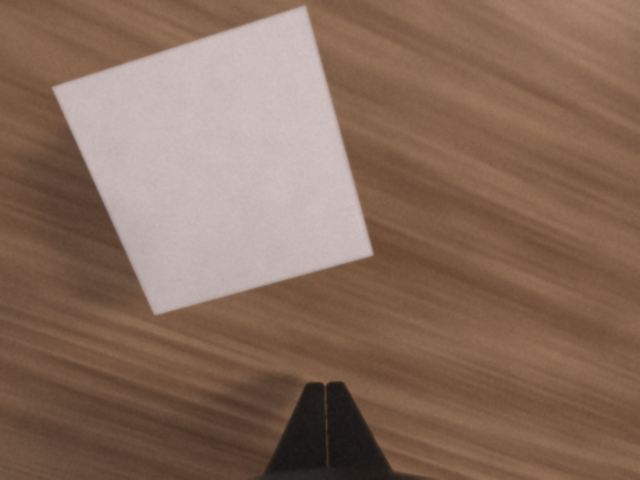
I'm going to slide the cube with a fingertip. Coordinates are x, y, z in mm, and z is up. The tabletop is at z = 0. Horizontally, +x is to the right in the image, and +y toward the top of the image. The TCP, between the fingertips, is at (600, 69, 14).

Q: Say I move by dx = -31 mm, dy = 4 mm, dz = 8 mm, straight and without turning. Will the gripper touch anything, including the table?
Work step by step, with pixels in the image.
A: Path of the gripper's tip: (325, 392) to (179, 397)
Height above the table: 14 mm to 22 mm
Nothing is in the way.
Answer: No
